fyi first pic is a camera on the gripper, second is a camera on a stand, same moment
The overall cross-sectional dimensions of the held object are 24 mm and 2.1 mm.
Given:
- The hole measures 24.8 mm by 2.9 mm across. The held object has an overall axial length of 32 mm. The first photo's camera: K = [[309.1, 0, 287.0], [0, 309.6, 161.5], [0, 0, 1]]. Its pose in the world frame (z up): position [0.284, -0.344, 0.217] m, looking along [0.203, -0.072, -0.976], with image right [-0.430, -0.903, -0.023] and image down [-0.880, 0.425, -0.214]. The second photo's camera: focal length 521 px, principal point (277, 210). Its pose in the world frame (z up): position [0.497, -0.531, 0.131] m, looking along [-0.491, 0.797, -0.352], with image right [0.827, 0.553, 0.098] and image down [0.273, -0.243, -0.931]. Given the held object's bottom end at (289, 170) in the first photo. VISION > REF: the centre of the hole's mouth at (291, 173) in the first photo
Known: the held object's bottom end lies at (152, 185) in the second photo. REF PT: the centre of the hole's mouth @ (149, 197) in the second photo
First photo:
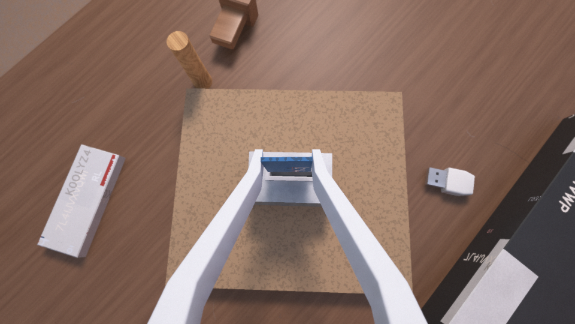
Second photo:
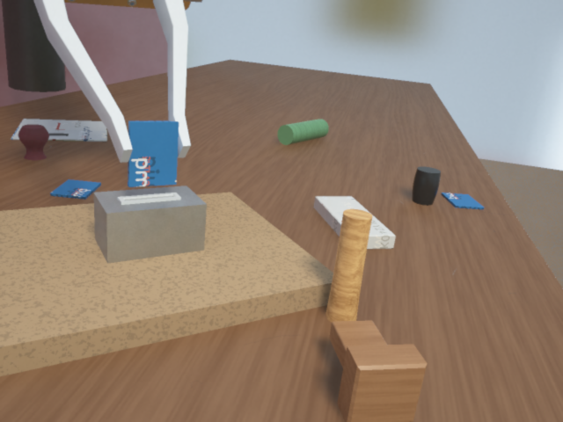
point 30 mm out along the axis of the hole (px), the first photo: (290, 162)
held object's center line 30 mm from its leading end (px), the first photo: (286, 159)
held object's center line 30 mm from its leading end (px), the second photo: (154, 125)
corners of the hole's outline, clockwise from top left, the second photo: (124, 198), (172, 194), (174, 196), (125, 200)
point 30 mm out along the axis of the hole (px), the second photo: (150, 138)
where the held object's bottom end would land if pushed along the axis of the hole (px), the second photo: (152, 197)
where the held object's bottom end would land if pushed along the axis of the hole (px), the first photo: (289, 172)
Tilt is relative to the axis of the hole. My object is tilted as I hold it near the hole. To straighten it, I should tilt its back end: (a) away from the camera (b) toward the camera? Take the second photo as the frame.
b
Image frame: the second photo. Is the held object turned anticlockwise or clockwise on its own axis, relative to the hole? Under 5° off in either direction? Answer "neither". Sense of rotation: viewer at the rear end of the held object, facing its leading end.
neither
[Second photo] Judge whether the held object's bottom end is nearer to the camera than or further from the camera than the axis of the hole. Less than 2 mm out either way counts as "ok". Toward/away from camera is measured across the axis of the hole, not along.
ok
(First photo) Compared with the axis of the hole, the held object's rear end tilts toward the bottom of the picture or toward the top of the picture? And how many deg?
down, 2°
